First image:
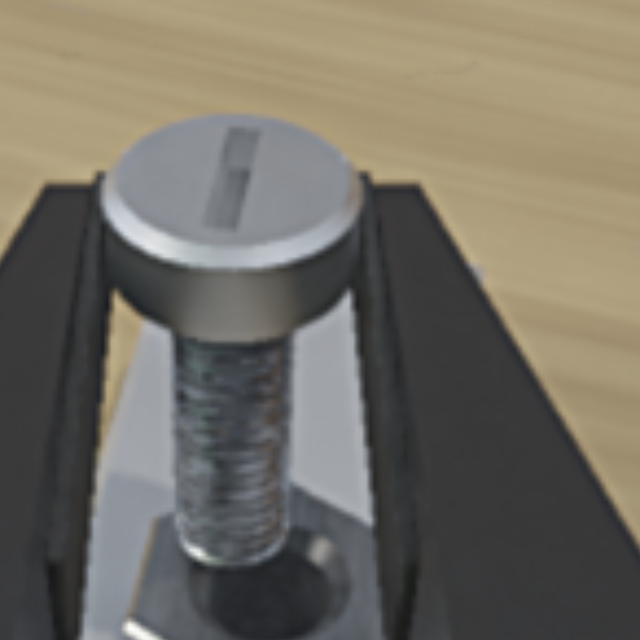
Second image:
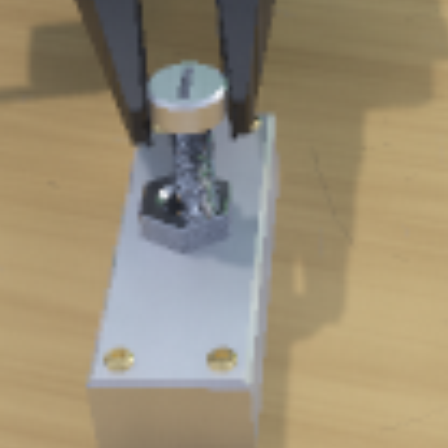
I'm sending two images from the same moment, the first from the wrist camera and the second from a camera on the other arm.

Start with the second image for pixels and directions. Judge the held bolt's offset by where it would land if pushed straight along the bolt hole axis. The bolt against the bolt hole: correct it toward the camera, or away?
away
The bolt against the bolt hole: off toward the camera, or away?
toward the camera
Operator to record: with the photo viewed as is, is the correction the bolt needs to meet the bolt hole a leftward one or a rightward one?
Leftward
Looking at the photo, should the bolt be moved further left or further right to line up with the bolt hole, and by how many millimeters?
Further left, 2.5 mm
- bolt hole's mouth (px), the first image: [269, 582]
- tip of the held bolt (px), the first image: [232, 527]
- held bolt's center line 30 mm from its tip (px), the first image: [232, 179]
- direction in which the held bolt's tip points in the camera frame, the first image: [0.00, 0.88, 0.47]
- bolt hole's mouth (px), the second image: [185, 197]
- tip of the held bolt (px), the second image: [198, 211]
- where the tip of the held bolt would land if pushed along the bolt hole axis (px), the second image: [198, 211]
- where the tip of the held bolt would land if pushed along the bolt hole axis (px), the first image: [232, 529]
